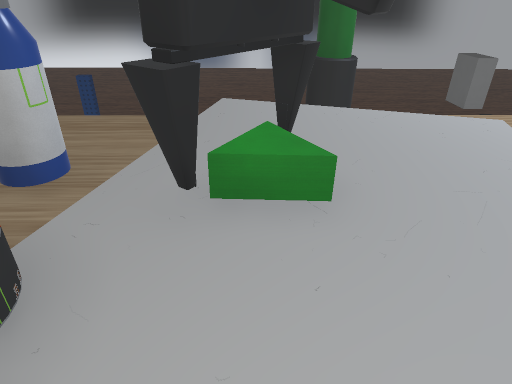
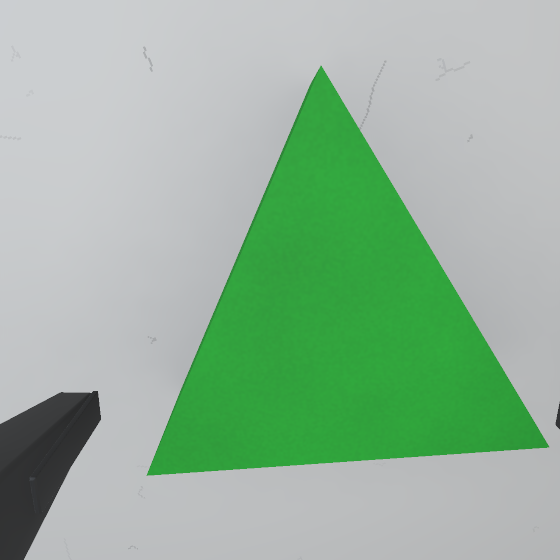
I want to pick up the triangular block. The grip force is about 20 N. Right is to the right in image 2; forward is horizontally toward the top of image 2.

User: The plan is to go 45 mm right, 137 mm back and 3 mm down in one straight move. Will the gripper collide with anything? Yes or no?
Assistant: Yes
